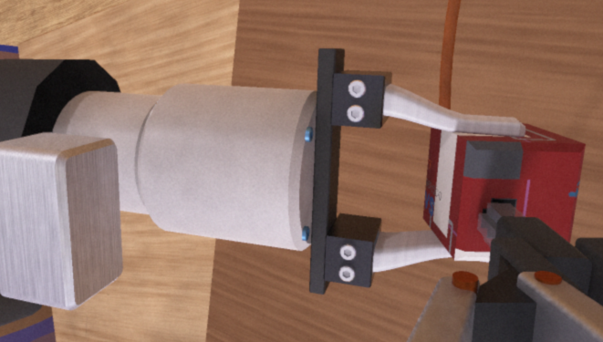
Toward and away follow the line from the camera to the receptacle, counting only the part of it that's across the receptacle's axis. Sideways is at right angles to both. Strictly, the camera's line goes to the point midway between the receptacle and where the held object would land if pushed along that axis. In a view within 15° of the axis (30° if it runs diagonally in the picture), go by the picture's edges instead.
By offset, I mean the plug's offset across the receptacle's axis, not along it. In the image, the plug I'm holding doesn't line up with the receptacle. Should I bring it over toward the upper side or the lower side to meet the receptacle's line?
upper
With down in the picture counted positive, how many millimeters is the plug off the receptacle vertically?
1.6 mm
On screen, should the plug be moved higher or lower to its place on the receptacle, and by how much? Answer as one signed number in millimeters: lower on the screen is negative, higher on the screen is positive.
+1.6 mm
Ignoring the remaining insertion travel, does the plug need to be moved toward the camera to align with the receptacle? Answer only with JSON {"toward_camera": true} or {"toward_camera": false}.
{"toward_camera": false}
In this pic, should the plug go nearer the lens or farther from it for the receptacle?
Farther
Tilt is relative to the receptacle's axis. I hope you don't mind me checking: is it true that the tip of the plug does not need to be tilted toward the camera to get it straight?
No
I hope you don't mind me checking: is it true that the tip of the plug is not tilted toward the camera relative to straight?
Yes
